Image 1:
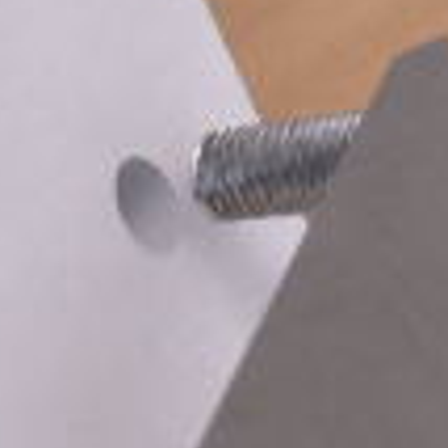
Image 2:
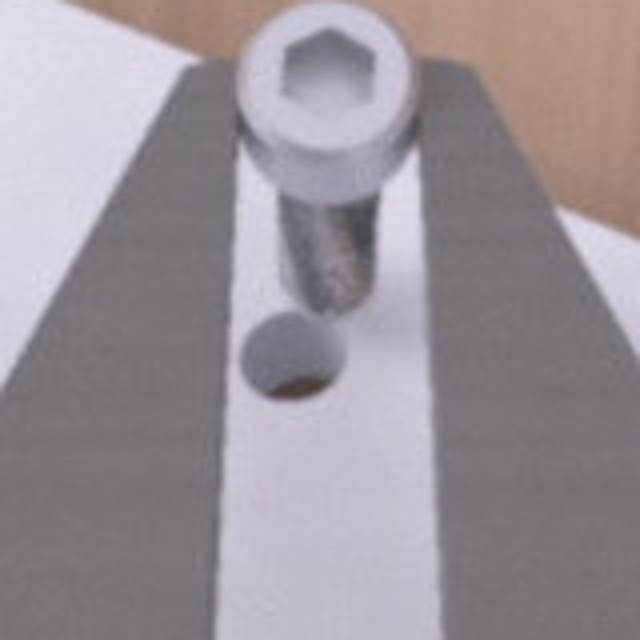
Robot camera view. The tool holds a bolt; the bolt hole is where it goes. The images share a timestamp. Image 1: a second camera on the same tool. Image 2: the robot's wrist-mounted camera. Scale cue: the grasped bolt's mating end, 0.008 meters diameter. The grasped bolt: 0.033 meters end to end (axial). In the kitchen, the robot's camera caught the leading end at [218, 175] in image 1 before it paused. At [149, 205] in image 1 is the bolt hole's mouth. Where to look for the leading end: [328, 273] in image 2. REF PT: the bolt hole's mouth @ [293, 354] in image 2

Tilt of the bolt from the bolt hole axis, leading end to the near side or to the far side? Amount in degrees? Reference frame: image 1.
Far side, 12°
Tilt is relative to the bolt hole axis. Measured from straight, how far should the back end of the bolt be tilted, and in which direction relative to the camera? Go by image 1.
12°, away from the camera
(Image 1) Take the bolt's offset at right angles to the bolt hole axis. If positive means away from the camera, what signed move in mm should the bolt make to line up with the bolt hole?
-5.1 mm
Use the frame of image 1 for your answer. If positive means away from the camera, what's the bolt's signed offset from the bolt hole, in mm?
+5.1 mm
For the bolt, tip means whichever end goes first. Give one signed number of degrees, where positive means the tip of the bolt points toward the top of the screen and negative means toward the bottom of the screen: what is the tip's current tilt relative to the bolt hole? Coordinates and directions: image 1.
16
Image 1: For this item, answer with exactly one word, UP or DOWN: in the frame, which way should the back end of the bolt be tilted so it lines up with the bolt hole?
UP
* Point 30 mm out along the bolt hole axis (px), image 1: [436, 55]
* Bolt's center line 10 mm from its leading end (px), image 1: [308, 165]
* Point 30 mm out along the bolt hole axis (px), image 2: [241, 69]
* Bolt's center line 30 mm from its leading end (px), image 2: [328, 92]
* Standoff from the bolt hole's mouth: 4.2 mm
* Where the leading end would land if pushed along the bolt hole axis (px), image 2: [334, 309]
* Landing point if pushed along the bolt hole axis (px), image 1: [181, 194]
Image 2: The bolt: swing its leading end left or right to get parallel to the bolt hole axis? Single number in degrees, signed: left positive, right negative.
-4
